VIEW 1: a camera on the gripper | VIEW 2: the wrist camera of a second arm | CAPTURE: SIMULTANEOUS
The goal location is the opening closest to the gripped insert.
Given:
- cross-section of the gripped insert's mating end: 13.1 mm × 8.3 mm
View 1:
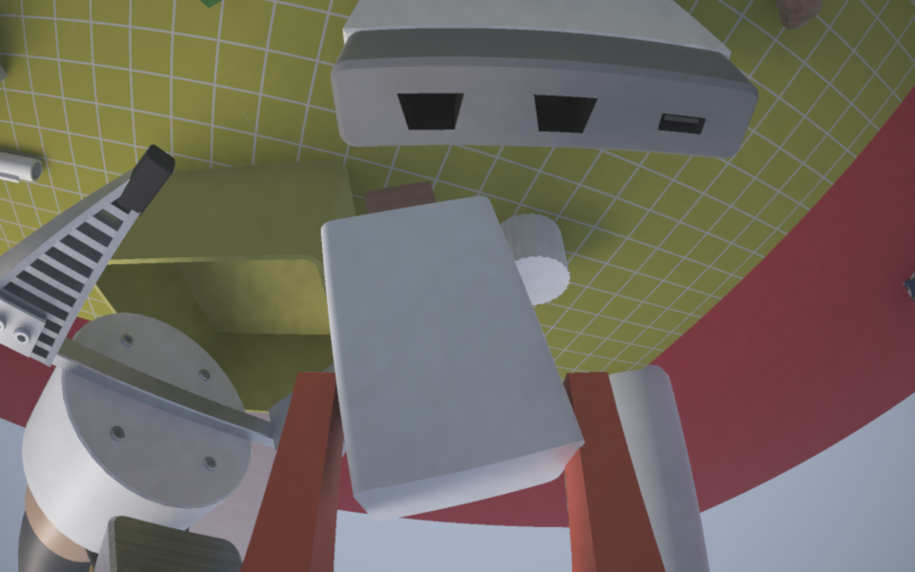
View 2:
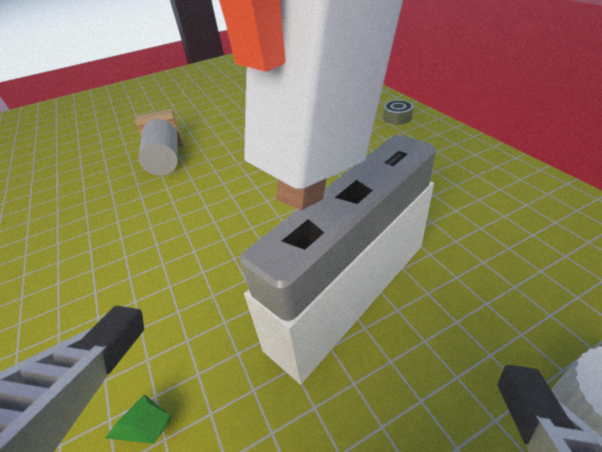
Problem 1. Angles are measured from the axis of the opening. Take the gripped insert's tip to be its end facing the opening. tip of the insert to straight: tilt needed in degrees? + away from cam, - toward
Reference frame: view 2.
+7°
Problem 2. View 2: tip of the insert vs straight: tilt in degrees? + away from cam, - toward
-7°
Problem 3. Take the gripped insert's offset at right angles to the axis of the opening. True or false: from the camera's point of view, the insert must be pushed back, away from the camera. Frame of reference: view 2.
True
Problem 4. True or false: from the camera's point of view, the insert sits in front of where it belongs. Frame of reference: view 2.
True
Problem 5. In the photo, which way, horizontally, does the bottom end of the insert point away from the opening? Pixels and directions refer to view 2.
Left
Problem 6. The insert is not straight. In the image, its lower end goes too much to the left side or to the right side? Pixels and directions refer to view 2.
left
